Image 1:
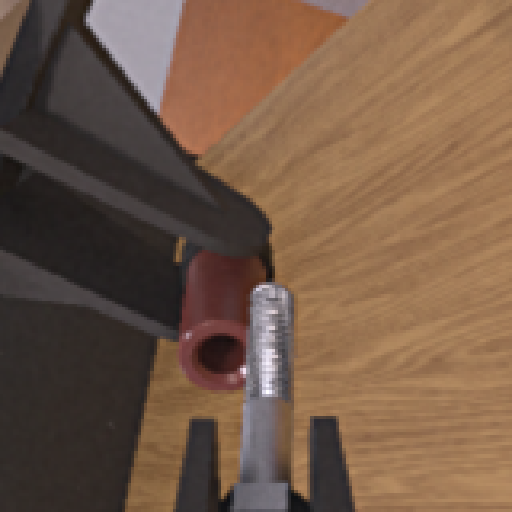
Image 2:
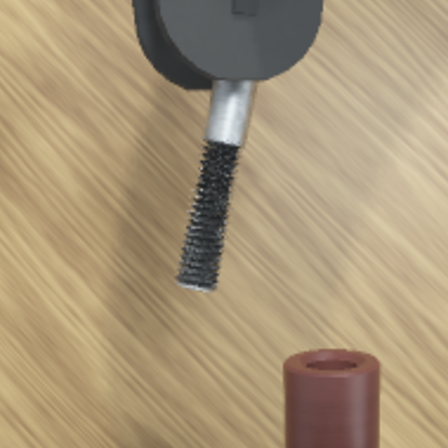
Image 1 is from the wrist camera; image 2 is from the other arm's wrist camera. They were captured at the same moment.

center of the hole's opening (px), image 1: [222, 358]
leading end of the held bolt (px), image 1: [273, 298]
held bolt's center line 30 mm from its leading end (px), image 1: [265, 487]
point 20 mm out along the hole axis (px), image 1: [218, 445]
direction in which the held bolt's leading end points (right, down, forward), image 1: [0.07, -0.52, 0.85]
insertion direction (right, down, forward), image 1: [0.03, -0.33, 0.94]
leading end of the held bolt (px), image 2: [195, 287]
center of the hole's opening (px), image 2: [331, 360]
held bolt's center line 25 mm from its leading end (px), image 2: [232, 100]
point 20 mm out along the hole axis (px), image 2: [331, 211]
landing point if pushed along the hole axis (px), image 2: [198, 361]
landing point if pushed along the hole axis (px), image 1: [272, 260]

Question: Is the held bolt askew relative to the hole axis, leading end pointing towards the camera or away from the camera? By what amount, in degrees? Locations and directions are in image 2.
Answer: towards, 1.8°

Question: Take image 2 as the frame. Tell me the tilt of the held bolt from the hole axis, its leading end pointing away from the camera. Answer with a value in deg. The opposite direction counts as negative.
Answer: -1.8

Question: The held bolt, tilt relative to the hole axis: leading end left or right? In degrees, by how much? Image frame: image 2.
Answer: left, 12.2°

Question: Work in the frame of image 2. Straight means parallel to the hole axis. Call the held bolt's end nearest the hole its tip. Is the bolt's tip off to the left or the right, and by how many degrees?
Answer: The left, 12.2°

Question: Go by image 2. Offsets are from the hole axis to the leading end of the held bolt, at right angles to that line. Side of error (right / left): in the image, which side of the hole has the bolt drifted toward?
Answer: Left

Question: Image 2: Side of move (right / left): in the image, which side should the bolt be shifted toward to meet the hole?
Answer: Right

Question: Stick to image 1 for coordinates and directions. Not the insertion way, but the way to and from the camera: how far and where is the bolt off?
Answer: 16.6 mm too close to the camera

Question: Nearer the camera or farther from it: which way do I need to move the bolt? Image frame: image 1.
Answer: Farther from it.
